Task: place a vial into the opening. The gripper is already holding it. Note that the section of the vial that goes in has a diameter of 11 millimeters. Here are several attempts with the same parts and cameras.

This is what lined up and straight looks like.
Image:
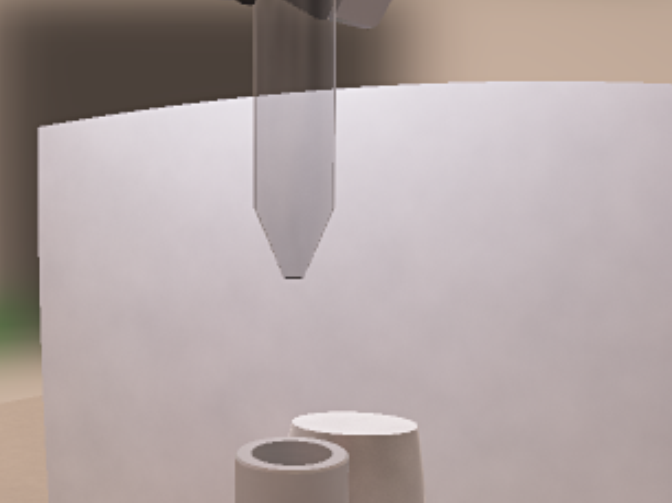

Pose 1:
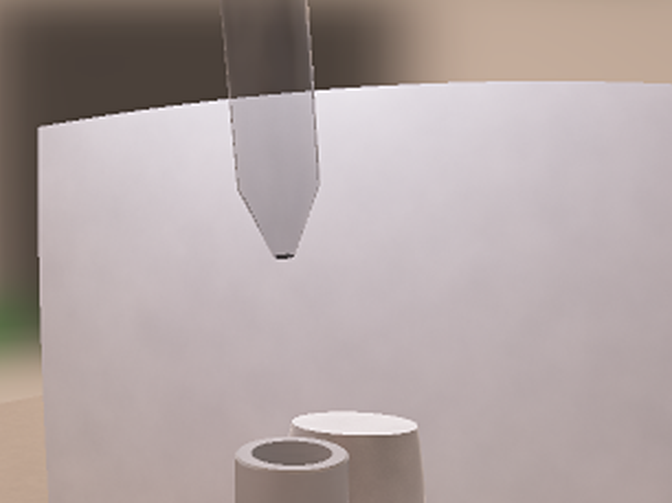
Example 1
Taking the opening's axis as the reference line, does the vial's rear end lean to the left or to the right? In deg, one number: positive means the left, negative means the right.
+4.3
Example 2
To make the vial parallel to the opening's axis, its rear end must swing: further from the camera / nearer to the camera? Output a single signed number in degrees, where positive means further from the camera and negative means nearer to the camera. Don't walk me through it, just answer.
+7.9
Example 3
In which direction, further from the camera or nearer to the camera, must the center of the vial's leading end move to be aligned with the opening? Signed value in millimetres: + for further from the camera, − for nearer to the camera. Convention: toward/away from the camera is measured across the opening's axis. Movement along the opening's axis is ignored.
+1.8
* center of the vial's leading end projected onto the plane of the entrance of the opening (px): [282, 456]

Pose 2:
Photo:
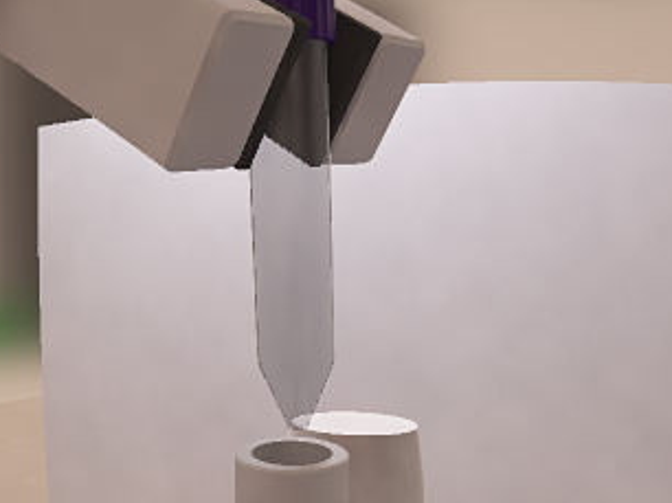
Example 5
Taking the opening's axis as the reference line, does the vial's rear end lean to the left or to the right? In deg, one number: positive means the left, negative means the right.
+2.2
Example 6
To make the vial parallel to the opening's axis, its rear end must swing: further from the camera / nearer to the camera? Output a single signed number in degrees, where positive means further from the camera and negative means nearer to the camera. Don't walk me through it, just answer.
+0.4
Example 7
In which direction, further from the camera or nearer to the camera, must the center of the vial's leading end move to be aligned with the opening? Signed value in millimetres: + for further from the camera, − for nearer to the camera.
-1.1
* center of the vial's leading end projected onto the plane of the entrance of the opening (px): [297, 450]

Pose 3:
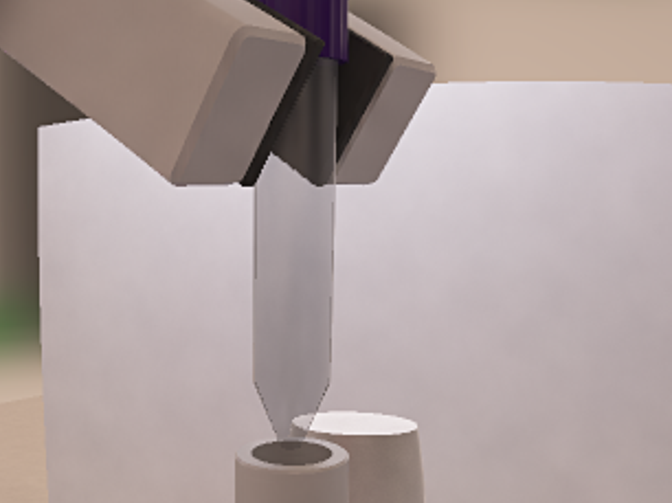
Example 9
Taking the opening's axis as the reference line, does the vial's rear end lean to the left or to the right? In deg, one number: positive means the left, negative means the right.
-0.4
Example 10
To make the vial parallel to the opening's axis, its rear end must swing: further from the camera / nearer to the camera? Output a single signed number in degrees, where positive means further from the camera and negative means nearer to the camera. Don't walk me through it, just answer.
-0.3
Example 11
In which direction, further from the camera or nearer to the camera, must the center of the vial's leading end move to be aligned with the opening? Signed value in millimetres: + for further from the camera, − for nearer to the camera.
+0.3
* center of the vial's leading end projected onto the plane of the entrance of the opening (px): [290, 453]

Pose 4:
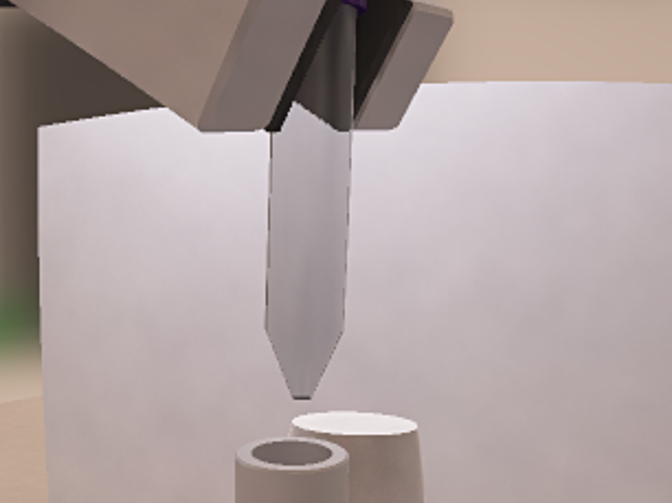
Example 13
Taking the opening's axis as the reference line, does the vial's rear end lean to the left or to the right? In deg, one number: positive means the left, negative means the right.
-1.5
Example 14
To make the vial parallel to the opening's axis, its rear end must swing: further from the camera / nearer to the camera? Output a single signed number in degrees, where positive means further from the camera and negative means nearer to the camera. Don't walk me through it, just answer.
-2.1
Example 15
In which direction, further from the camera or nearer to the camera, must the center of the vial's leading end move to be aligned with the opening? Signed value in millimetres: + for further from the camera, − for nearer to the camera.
+1.2
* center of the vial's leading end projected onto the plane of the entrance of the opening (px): [300, 455]

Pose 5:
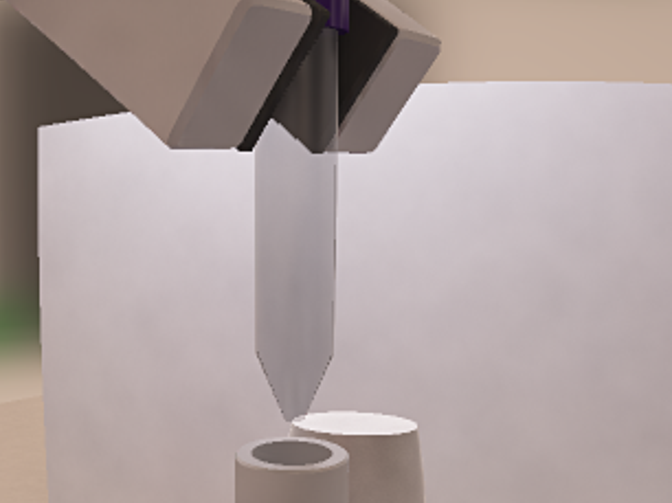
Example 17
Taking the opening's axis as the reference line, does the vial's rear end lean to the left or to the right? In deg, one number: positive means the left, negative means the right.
0.0
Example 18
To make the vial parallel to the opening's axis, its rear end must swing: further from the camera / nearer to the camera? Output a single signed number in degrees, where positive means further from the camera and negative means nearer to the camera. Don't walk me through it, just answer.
0.0
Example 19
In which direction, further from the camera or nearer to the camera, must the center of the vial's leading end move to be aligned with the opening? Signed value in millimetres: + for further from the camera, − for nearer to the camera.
+0.2
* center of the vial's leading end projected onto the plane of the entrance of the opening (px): [293, 453]

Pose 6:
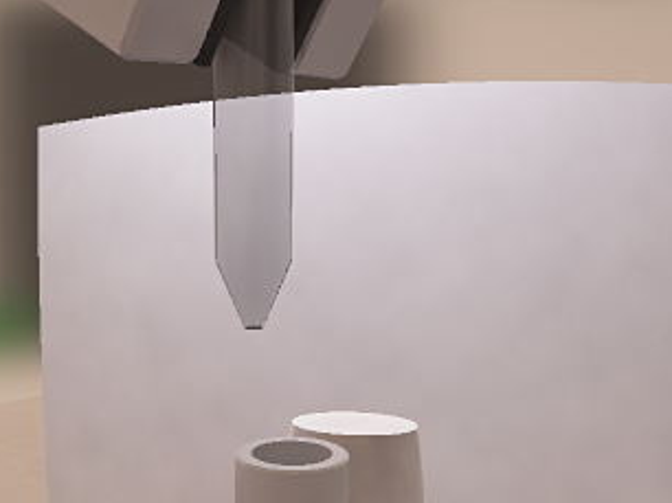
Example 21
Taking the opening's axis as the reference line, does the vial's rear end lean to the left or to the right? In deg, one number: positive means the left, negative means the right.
0.0
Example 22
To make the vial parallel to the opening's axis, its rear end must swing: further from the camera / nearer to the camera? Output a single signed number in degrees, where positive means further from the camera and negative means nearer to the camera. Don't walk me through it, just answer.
0.0
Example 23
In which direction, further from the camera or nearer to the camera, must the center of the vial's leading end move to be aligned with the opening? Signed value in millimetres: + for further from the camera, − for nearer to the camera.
-4.2
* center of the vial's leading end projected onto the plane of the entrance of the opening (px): [253, 443]

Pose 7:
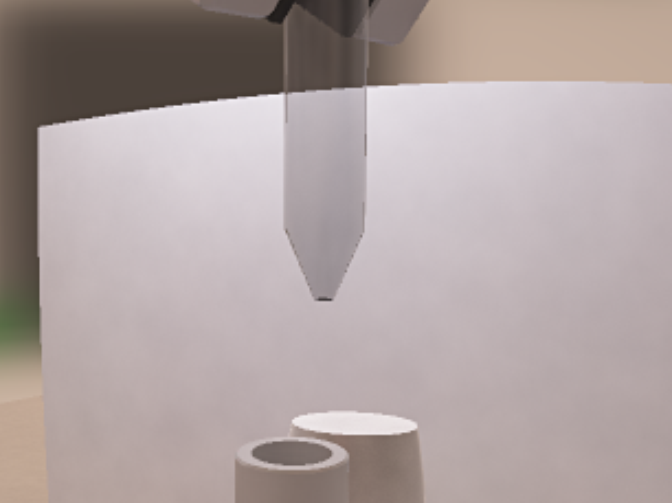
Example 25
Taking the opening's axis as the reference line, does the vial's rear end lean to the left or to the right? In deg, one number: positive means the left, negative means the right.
0.0
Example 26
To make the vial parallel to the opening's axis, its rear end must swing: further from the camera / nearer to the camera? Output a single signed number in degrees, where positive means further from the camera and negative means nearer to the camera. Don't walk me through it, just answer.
0.0
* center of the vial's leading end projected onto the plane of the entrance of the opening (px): [320, 452]
